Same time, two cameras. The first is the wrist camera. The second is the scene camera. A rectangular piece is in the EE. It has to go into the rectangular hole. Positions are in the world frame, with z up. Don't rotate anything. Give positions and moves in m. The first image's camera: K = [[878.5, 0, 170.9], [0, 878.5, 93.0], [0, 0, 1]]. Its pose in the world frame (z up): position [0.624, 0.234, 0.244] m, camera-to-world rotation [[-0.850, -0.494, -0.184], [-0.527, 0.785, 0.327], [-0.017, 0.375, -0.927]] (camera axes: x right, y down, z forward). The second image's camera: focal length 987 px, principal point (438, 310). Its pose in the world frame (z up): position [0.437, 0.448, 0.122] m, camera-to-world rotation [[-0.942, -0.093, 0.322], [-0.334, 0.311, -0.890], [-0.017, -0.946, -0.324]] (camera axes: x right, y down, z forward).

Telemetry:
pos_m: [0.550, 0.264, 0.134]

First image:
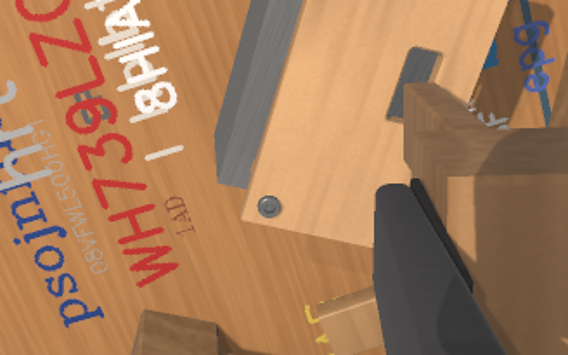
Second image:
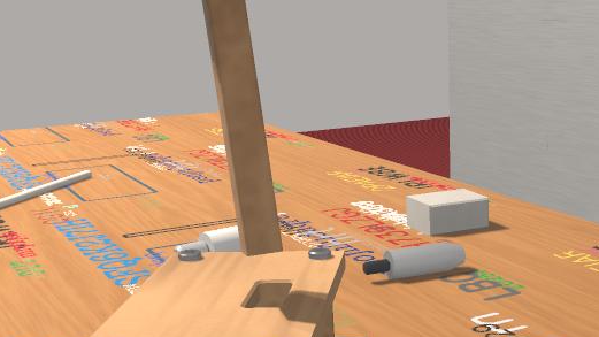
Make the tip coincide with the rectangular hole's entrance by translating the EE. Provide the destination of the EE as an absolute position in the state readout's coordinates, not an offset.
[0.551, 0.260, 0.124]
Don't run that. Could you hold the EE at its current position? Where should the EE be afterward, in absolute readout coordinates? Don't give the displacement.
[0.550, 0.264, 0.134]
